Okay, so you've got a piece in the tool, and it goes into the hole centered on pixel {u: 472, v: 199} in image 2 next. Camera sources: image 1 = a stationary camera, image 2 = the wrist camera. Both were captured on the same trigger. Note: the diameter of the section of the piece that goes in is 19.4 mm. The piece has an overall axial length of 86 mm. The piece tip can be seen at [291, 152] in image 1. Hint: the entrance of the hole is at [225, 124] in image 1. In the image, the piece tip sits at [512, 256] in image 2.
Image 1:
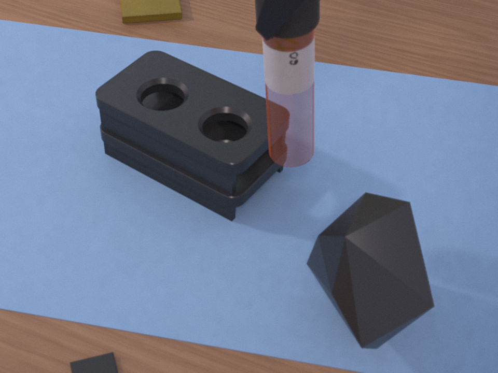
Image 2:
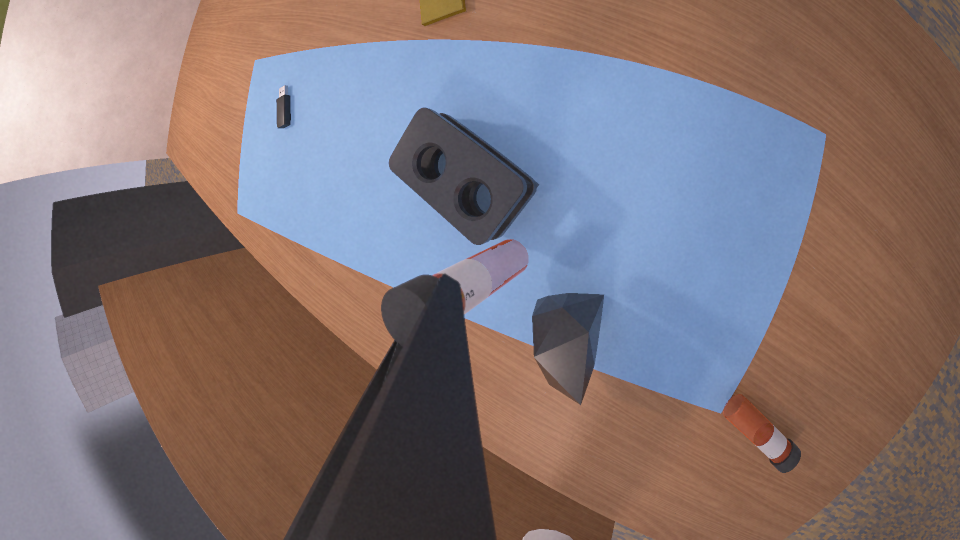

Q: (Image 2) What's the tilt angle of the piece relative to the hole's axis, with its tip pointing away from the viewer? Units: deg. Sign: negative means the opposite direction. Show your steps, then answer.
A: Tip at [512, 256]
50 mm back along its center line: [462, 286]
If it were straight, that would be at [471, 279]
The difference has a component of 10.5 px away from the viewer
At about 2.13 px/mm, that's 10.5 / 2.13 = 4.9 mm
Its rear end leans asin(4.9 / 50) = 6° that way, so its tip points toward the viewer
Answer: -6
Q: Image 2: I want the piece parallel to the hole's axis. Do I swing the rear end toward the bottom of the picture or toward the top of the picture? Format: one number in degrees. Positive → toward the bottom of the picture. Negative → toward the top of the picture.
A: -2
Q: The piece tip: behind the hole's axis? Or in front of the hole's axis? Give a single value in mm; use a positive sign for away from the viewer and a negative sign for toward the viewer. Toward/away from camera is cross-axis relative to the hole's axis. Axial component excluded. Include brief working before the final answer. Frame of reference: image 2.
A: Image 2: tip at [512, 256], hole at [472, 199]
Image 1: tip at [291, 152], hole at [225, 124]
Let g be the gap along the axis, d the offset away from image 2's camera, and s the offset downward in image 2
s ≈ 36.6 mm
In image 2 it looks -18.5 mm out along the axis: 0.44 g + 0.88 d - 0.19 s = -18.5
In image 1 it looks -11.9 mm out along the axis: 0.76 g - 0.21 d - 0.62 s = -11.9
Solving: g = 9.3 mm, d = -17.8 mm
Answer: -17.8
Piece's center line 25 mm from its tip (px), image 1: [290, 110]
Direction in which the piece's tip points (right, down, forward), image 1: [0.06, 0.65, 0.75]
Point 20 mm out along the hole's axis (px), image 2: [455, 200]
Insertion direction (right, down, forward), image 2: [0.41, -0.22, 0.88]
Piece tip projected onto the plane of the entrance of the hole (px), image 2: [517, 253]
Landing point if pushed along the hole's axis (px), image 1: [290, 167]
